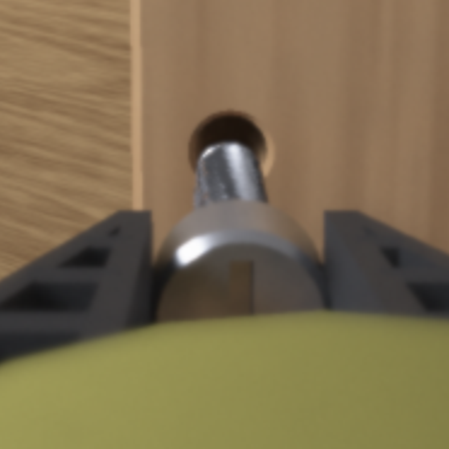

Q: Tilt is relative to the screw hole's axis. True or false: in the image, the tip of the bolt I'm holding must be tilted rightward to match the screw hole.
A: True
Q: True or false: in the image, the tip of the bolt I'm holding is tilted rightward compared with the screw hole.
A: False
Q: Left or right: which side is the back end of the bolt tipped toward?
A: Right
